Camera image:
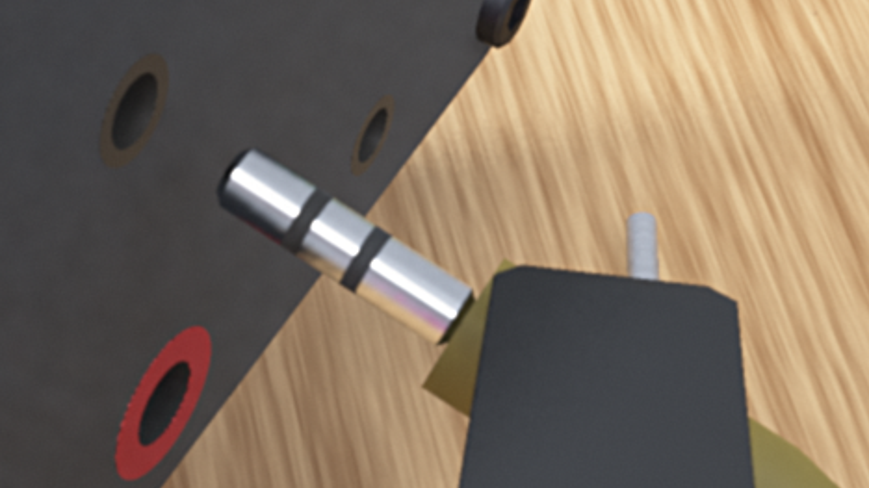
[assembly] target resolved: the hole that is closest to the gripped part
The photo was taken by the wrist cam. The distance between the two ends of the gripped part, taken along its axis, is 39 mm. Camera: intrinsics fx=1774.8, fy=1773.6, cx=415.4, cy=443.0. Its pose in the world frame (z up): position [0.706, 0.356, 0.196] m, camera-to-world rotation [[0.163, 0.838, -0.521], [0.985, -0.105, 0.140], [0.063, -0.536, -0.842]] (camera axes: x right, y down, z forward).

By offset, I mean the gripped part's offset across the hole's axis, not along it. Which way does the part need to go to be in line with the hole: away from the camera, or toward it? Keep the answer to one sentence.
It needs to go toward the camera.

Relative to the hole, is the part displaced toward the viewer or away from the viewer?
Away from the viewer

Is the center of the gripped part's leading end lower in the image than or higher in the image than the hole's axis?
Lower

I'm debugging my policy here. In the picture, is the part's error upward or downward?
Downward

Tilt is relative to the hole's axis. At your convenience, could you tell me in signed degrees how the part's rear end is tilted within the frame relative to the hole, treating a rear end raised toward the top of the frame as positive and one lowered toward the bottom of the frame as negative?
-8°

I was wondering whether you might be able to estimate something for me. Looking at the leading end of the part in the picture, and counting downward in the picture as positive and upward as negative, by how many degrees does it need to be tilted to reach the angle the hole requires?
+8°

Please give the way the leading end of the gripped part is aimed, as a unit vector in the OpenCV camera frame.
[-0.84, -0.54, 0.00]

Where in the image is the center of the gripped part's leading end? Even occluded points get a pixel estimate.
(229, 171)

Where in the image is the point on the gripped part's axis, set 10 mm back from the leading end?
(396, 279)

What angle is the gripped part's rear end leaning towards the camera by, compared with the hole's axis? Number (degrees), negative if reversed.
-11

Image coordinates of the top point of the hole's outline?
(151, 73)

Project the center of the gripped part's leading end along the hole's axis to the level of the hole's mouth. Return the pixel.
(148, 133)

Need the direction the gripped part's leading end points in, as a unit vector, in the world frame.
[-0.59, -0.77, 0.24]

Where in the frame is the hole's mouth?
(134, 111)

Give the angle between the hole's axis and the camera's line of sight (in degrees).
65°

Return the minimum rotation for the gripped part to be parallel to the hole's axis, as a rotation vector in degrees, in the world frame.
[11, -8, -1]

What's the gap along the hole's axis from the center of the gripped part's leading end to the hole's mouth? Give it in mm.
4.8 mm

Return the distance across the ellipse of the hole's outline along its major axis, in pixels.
83 px

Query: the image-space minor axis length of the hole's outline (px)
36 px

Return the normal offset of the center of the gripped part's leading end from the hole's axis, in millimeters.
2.7 mm
